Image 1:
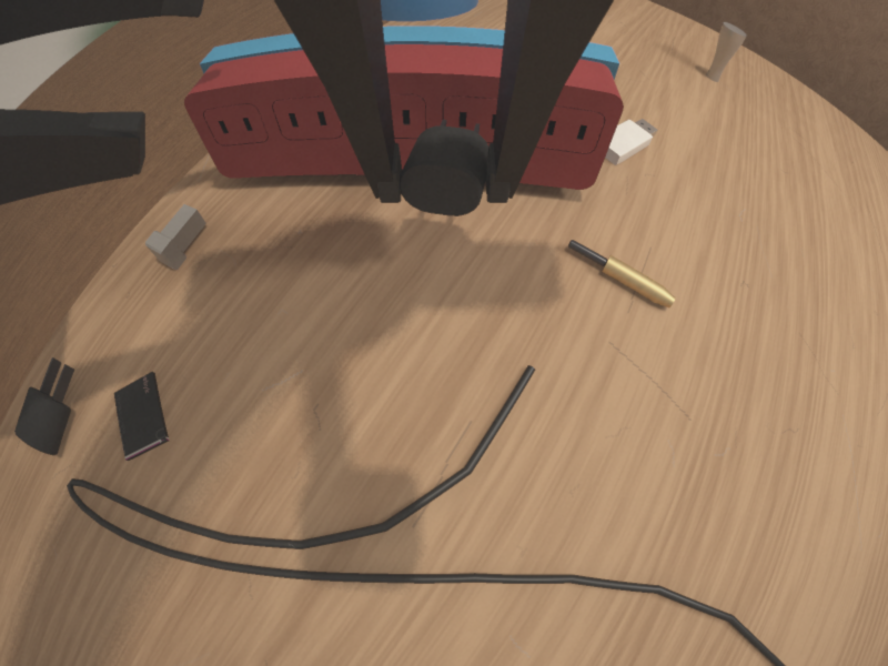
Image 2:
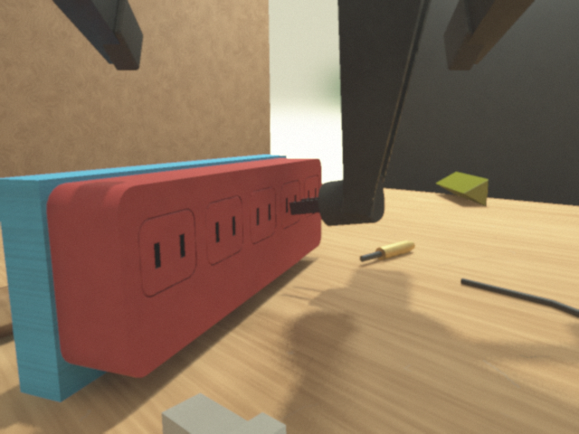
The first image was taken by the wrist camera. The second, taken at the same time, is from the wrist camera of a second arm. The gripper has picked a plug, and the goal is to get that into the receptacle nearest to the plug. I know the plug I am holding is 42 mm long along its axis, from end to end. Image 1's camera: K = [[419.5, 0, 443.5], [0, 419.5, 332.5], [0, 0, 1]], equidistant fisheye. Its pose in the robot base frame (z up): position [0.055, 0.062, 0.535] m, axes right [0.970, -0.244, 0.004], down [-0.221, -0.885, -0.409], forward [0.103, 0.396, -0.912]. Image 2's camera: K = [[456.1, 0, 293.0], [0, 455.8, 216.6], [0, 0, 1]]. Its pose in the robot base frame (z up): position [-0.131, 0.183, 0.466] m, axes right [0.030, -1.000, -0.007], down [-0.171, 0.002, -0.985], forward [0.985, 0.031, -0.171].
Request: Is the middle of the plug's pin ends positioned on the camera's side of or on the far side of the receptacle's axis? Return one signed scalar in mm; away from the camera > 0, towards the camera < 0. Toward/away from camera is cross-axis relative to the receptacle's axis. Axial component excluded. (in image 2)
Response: -7

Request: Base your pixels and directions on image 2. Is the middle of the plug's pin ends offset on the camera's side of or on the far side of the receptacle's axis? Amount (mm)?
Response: 7 mm to the camera's side

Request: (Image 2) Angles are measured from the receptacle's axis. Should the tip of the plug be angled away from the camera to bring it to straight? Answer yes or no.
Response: no

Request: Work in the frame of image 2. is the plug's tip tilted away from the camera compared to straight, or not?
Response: yes

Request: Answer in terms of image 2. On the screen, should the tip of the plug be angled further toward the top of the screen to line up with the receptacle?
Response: Yes
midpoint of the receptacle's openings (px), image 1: (479, 120)
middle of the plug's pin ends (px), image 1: (461, 128)
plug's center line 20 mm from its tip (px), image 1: (451, 154)
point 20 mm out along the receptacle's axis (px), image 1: (477, 153)
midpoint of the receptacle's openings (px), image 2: (291, 203)
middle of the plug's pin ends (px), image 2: (296, 206)
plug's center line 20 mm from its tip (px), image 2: (333, 203)
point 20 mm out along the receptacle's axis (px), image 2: (328, 205)
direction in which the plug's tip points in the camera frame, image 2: [-0.88, 0.08, 0.47]
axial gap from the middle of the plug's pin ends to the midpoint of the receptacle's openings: 5 mm
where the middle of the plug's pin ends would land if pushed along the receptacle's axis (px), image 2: (286, 206)
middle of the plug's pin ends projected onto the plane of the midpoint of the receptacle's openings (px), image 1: (461, 120)

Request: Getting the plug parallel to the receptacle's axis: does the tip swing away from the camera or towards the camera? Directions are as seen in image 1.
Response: towards

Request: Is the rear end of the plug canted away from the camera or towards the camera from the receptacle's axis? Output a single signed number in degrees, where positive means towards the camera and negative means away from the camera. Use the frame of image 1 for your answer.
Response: 8.7
